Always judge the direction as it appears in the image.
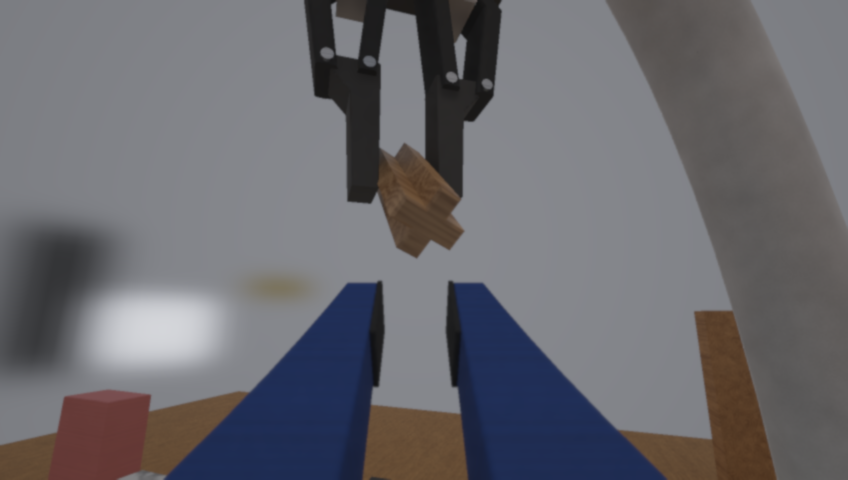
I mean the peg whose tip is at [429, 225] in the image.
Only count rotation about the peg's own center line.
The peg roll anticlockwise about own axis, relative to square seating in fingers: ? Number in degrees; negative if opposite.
-26
